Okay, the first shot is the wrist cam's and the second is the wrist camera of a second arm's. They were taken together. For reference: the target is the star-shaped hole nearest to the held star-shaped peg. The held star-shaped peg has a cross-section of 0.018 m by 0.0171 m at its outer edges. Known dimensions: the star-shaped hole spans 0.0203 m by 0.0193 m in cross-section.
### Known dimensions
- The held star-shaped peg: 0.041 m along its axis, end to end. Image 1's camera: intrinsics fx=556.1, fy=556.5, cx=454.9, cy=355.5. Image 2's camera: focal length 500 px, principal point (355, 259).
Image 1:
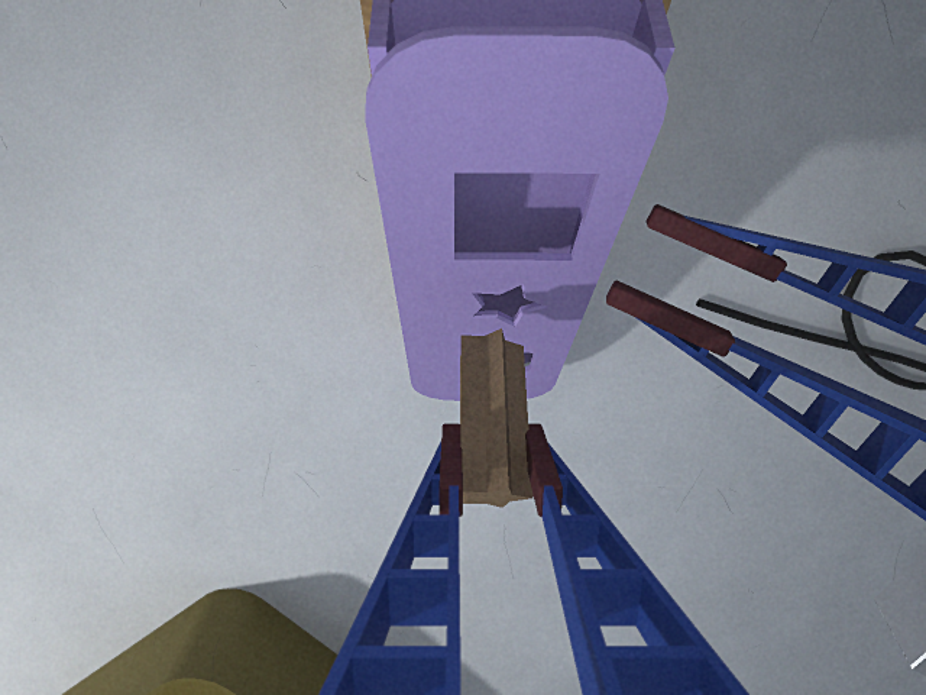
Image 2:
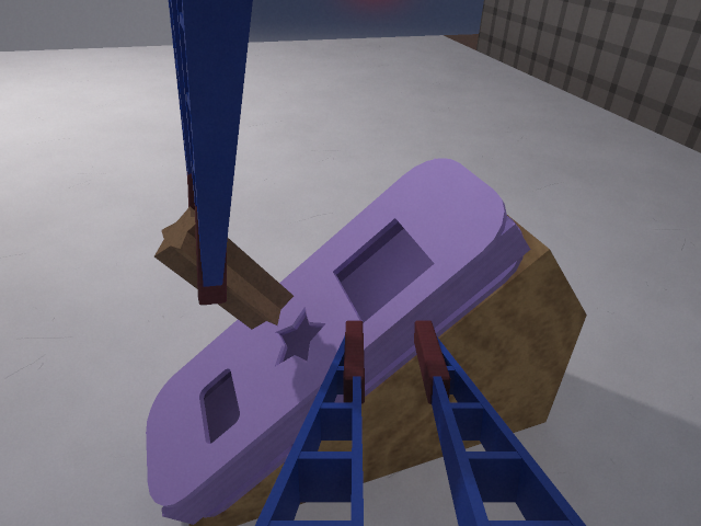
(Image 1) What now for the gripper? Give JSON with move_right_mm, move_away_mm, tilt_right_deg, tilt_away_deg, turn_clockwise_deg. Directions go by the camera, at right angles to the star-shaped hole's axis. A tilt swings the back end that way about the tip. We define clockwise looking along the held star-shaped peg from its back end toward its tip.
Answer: {"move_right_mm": 5.1, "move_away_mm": 1.8, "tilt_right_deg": 0, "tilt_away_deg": 3, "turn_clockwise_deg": 0}

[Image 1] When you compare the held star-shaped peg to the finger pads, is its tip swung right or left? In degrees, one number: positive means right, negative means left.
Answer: 0
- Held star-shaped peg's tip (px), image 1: (488, 345)
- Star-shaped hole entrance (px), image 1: (505, 306)
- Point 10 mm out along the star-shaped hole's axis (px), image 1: (507, 337)
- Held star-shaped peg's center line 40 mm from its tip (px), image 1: (492, 492)
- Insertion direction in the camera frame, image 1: [0.00, -0.90, 0.44]
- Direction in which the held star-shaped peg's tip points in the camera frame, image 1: [0.00, -0.87, 0.49]
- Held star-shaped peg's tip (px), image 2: (270, 307)
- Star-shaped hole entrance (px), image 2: (297, 338)
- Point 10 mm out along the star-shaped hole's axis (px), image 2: (277, 324)
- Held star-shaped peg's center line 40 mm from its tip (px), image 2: (181, 234)
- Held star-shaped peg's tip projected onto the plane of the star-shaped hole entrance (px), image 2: (296, 325)
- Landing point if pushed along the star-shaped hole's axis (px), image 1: (487, 304)

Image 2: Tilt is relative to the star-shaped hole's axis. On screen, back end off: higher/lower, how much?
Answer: Higher, 3°

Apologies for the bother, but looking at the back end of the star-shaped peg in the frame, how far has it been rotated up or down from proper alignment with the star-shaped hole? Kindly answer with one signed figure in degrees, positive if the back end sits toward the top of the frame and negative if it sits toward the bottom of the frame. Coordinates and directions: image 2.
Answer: +3°
